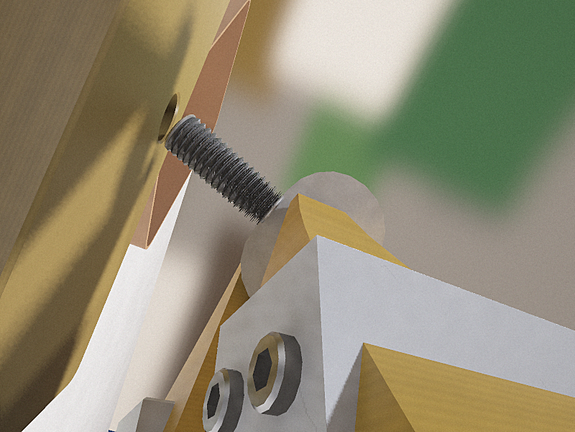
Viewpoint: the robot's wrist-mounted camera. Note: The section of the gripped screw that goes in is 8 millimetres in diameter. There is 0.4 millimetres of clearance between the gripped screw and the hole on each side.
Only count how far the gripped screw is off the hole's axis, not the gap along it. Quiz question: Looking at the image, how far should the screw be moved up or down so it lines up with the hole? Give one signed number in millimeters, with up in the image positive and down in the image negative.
+1 mm
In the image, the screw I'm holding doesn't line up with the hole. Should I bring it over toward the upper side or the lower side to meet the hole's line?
upper
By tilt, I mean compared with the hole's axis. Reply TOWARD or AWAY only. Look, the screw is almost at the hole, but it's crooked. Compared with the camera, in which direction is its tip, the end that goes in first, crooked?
AWAY
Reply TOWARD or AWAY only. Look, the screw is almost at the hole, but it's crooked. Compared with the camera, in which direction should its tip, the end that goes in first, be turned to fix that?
TOWARD
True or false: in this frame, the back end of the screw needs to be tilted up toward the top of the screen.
True
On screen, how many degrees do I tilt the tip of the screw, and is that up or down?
19°, down
